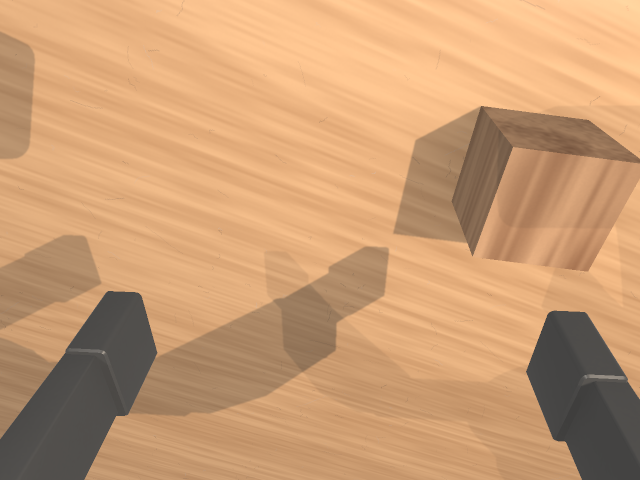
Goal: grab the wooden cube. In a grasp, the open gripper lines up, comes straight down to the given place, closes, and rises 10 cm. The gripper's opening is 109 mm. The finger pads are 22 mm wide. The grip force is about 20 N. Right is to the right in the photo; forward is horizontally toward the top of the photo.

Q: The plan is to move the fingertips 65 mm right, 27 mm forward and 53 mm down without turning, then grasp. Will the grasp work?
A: Yes

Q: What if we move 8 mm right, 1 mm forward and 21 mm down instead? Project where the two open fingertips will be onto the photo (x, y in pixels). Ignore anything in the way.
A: [197, 278] and [538, 292]

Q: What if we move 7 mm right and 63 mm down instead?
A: [225, 215] and [500, 225]

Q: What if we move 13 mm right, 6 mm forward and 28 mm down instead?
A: [217, 254] and [553, 267]

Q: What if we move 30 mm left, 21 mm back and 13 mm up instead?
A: [50, 405] and [424, 426]

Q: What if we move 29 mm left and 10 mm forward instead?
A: [39, 292] and [433, 310]

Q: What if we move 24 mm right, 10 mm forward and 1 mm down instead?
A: [227, 301] and [635, 319]
